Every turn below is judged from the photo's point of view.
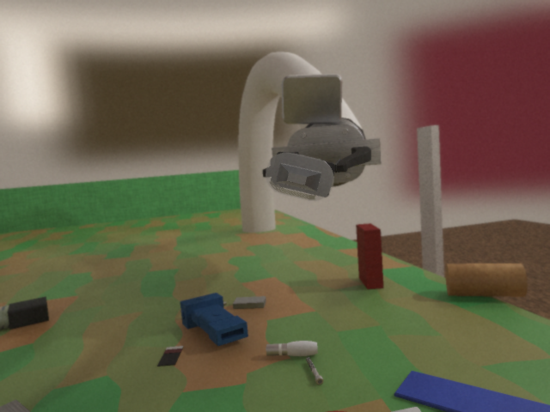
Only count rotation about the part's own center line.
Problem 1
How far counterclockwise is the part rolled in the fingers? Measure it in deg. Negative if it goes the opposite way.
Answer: -17
